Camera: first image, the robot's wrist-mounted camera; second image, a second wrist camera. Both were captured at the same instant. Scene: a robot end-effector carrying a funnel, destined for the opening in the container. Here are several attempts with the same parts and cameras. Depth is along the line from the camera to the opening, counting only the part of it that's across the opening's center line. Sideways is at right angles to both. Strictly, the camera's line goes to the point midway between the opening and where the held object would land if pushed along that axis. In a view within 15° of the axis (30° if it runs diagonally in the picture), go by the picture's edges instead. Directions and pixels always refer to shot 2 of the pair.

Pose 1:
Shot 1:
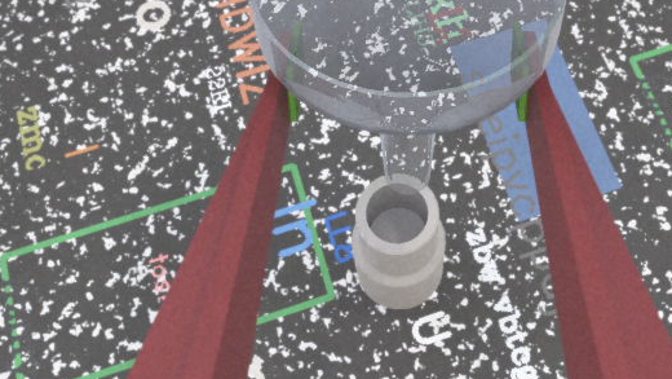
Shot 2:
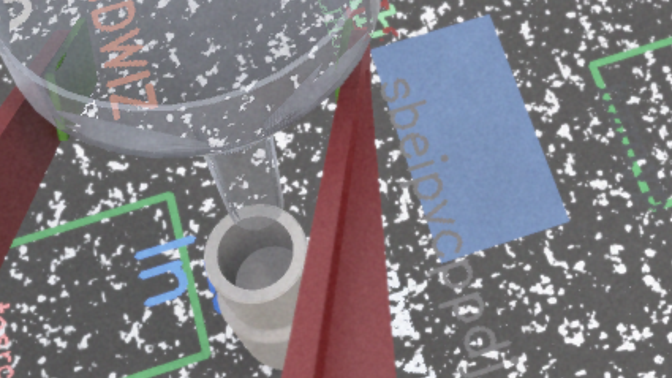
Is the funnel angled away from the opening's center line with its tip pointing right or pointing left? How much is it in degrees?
Left, 5°
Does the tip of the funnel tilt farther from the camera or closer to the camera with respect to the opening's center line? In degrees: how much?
Closer, 8°
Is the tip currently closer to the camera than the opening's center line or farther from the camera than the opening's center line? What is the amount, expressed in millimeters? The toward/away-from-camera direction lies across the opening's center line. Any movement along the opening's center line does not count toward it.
Farther, 2 mm

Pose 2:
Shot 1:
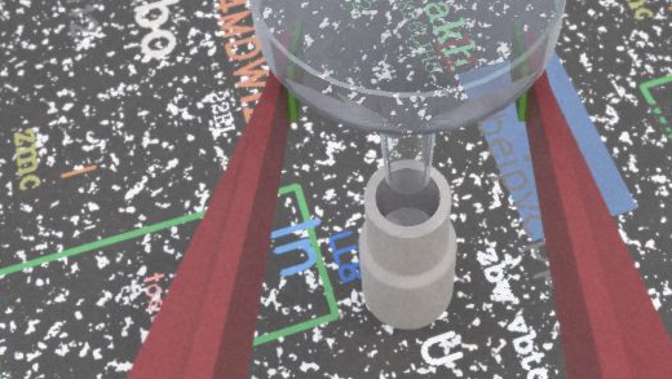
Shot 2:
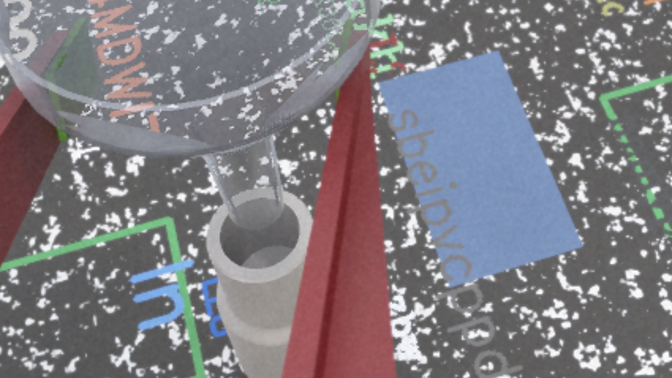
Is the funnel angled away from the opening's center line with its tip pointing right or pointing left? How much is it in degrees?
0°
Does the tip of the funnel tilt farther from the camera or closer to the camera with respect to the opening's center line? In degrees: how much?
0°
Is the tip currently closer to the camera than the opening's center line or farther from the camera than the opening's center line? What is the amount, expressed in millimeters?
Farther, 2 mm

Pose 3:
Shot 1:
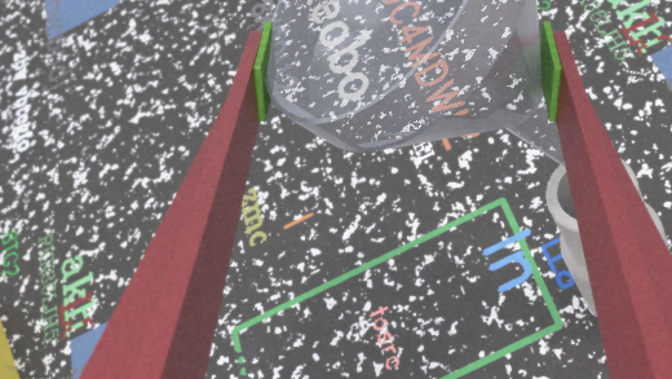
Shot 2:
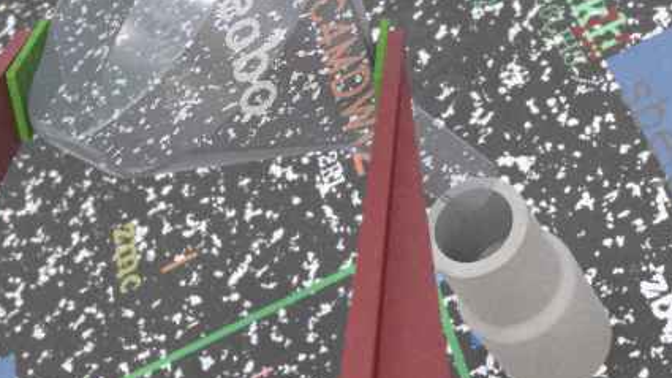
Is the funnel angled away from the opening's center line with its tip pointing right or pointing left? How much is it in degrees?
Right, 18°
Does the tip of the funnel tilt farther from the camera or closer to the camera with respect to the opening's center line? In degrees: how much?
Closer, 12°
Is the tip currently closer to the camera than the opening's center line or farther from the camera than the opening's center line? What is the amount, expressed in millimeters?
Farther, 2 mm

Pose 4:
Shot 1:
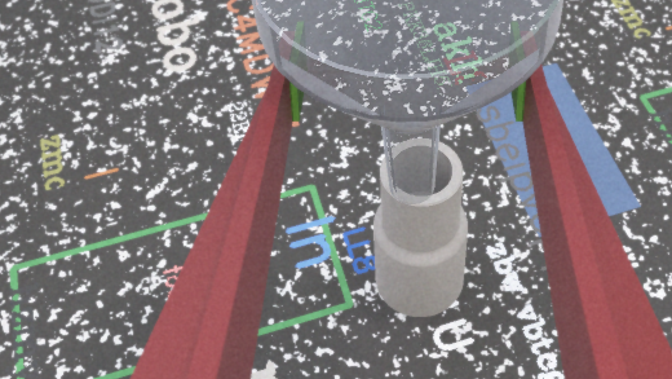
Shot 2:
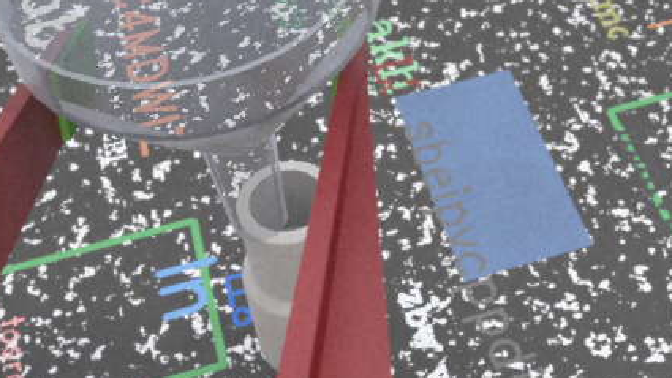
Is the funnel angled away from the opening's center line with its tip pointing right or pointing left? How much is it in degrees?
Right, 1°
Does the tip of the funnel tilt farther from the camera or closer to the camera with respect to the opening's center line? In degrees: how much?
Farther, 2°
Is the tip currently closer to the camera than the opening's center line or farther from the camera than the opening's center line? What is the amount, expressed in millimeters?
Closer, 10 mm

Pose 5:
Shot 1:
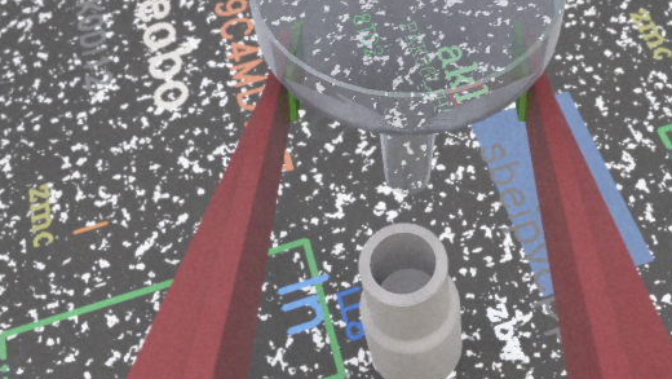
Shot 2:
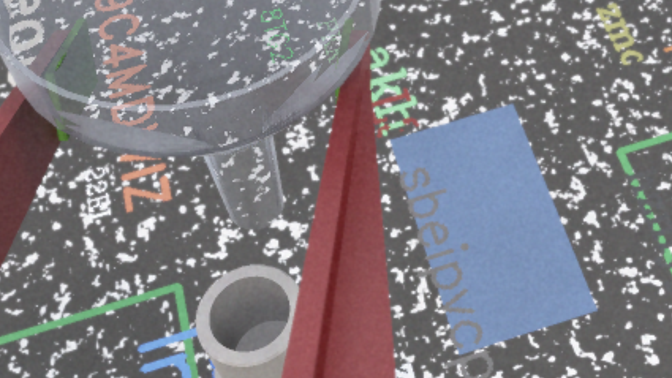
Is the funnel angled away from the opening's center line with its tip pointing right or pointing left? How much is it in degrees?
Left, 3°
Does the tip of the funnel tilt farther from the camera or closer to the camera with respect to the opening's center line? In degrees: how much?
Farther, 2°
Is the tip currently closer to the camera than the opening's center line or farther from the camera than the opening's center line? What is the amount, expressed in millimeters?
Farther, 13 mm

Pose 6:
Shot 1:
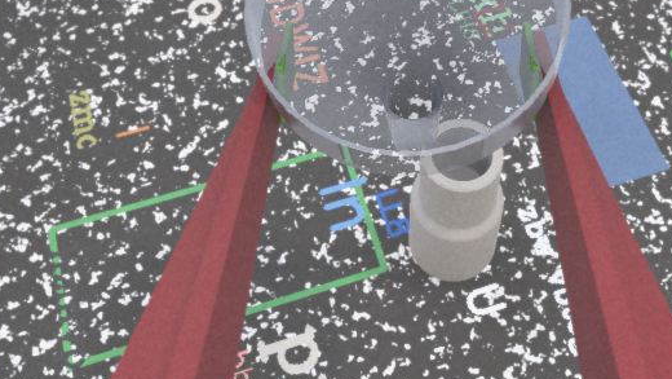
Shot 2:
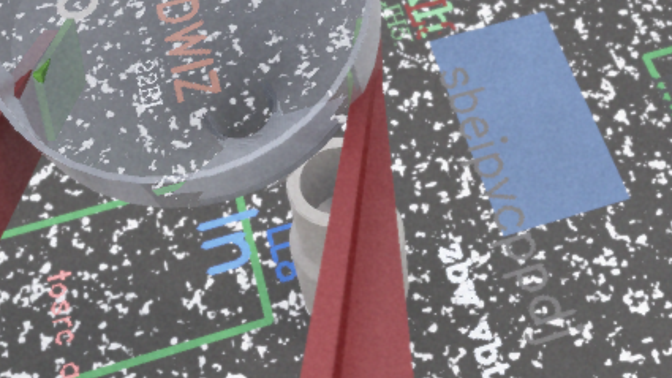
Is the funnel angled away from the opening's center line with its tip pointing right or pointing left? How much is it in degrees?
Right, 5°
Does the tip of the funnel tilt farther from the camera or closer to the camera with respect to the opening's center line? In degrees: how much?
Farther, 10°
